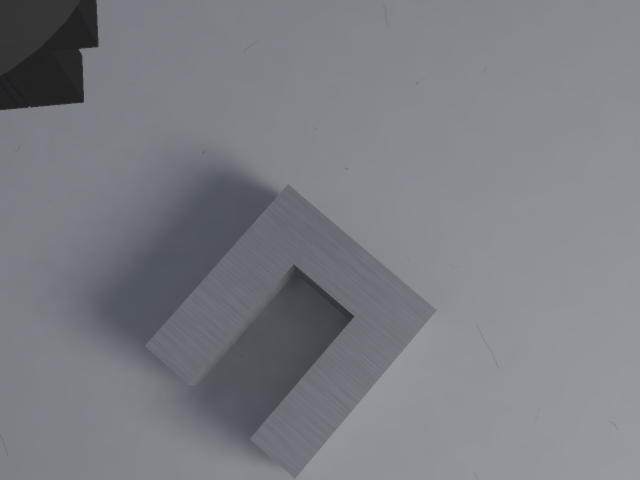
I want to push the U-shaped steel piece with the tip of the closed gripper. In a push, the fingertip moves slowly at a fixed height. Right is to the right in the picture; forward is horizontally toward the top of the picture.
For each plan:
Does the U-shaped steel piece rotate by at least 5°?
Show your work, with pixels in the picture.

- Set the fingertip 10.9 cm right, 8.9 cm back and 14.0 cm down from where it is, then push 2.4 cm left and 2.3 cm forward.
Center of mass: (300, 321)
Path: (413, 427) to (349, 365)
Looking along the push, its line passes 0.1 cm right of the center of mass.
That leaves almost no lever to turn it.
Answer: No
